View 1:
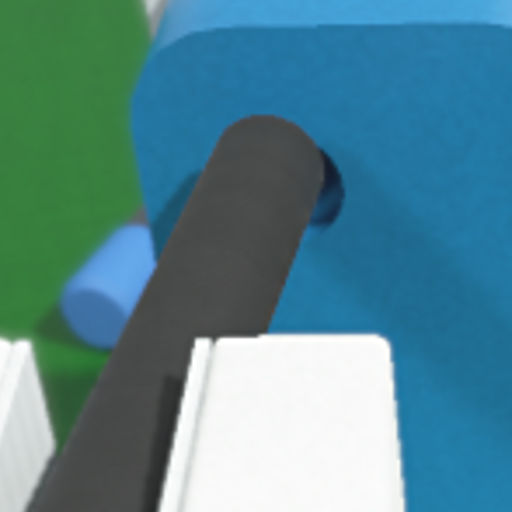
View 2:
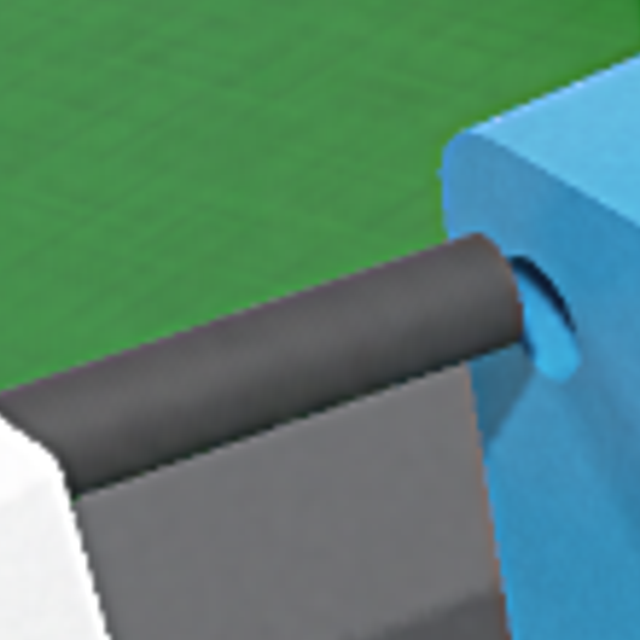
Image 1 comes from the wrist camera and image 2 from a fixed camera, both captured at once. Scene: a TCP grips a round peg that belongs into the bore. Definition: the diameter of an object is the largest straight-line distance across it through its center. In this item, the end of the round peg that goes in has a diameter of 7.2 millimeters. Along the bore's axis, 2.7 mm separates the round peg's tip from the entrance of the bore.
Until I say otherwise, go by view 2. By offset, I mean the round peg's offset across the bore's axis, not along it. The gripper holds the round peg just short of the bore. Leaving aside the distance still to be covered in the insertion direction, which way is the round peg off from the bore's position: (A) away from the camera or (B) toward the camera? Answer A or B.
B

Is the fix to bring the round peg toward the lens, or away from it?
Away from the lens, 1.4 mm.

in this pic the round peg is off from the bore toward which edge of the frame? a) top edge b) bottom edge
a

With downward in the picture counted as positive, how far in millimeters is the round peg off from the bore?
-2.7 mm

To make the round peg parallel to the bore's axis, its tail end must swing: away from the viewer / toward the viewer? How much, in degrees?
Toward, 1°

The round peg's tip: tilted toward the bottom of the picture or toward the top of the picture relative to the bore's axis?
Down

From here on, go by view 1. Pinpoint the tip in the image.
(268, 166)

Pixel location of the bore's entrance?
(282, 189)

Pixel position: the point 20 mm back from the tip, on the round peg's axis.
(205, 311)

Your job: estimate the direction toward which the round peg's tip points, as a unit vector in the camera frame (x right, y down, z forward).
[0.03, -0.57, 0.82]

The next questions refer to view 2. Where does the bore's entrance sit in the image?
(539, 317)

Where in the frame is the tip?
(492, 289)

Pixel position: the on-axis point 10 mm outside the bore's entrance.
(398, 381)

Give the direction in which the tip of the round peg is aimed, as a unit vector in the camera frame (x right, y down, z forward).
[0.79, -0.29, 0.54]

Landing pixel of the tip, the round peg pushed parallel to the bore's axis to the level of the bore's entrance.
(529, 272)

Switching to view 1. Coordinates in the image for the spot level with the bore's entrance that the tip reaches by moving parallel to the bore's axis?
(273, 147)
